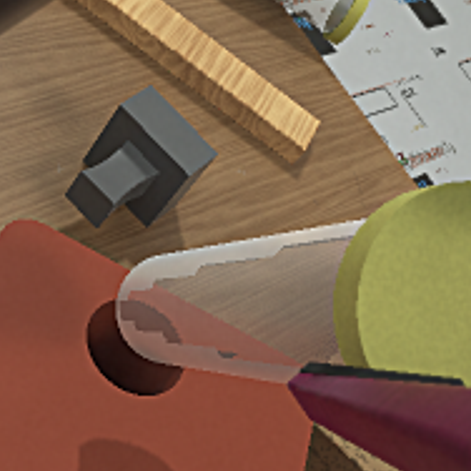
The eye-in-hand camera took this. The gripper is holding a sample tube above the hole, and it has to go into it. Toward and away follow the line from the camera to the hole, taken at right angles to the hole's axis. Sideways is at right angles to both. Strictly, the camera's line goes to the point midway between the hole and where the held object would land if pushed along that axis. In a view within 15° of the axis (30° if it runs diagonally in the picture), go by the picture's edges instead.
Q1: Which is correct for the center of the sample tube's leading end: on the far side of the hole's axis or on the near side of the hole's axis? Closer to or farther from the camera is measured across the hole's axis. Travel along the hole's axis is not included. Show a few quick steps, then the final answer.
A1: Tip at (167, 309), hole at (136, 346)
Gap along the axis ≈ 30.7 mm
Pushed straight in, it lands at (118, 361)
Its miss has a component of 23.6 px to the near side
Scale that way ≈ 2.81 px/mm
Offset = 23.6 / 2.81 = 8.4 mm
So: Near side
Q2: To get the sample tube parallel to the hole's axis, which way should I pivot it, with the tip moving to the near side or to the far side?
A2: Near side
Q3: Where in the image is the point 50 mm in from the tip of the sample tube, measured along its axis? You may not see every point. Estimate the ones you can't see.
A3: (238, 308)
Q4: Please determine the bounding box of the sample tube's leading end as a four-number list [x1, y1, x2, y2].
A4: [120, 260, 213, 357]
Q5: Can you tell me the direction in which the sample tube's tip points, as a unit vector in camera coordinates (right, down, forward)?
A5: [-0.31, -0.01, 0.95]
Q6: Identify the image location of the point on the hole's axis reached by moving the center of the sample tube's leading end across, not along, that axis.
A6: (186, 293)
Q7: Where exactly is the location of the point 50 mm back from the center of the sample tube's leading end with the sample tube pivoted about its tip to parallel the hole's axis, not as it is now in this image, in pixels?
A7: (270, 200)
